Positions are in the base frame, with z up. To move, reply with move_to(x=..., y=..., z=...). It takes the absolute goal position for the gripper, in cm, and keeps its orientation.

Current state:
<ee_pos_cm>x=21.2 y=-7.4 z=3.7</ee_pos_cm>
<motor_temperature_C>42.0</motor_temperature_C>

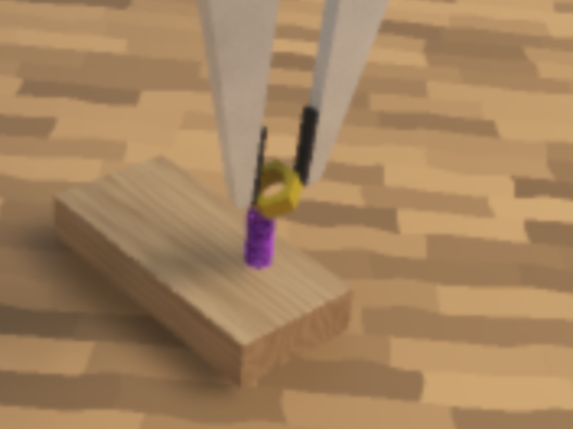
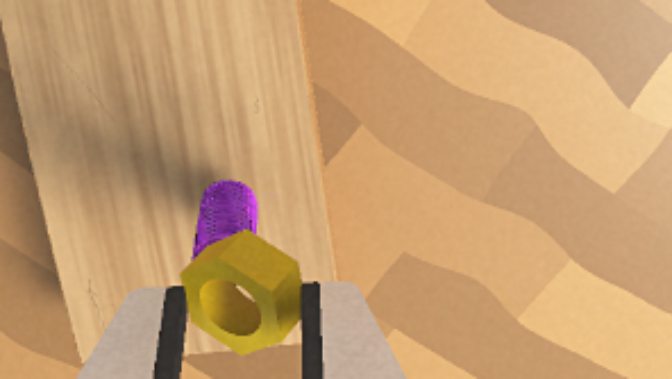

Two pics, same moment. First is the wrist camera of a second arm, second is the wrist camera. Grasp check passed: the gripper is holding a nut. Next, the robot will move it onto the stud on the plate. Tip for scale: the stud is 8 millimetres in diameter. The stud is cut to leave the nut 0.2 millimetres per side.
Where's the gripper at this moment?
x=21.2 y=-7.4 z=3.7
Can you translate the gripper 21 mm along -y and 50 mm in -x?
move_to(x=16.2, y=-9.5, z=3.7)
